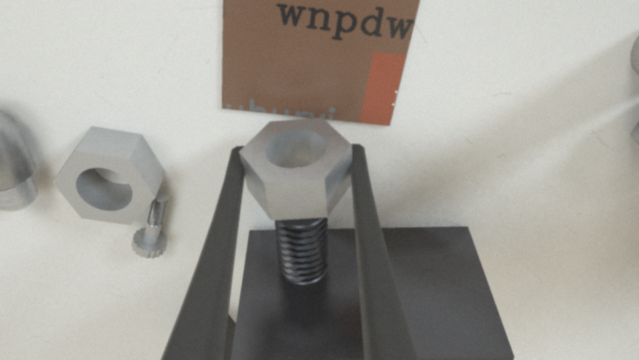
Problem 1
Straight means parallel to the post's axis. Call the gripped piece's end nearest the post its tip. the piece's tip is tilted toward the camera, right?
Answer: no
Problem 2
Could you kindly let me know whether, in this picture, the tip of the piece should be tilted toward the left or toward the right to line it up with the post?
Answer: The tip should be tilted toward the left.
